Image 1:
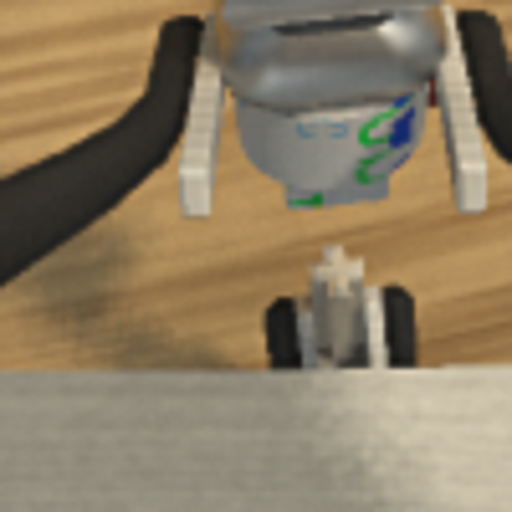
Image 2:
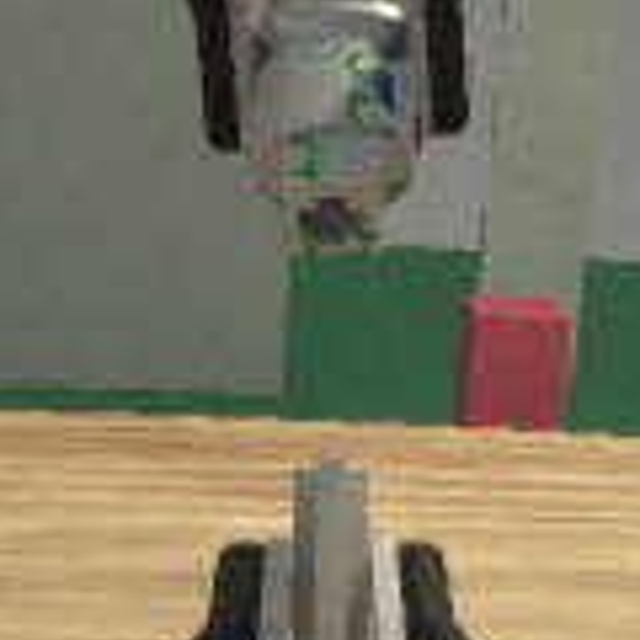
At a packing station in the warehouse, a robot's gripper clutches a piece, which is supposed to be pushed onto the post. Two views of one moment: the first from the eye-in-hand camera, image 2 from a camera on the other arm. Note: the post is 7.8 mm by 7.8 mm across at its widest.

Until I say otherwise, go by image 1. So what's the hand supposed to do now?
It's lined up and straight, so push it straight on.
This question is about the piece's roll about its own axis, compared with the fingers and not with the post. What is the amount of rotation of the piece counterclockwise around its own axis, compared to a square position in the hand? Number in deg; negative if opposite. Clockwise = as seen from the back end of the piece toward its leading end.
6
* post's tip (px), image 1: (335, 268)
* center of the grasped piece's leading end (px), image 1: (332, 159)
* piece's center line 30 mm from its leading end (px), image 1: (329, 35)
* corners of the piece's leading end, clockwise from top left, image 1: (275, 118), (376, 107), (390, 200), (286, 212)
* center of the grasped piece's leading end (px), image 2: (332, 221)
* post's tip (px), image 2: (331, 470)
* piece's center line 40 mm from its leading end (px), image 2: (334, 30)
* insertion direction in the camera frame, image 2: [0.00, 0.84, -0.55]
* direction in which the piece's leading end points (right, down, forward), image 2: [-0.01, 0.84, -0.55]
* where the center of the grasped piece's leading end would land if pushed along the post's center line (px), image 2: (332, 470)
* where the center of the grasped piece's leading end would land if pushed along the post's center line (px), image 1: (336, 268)
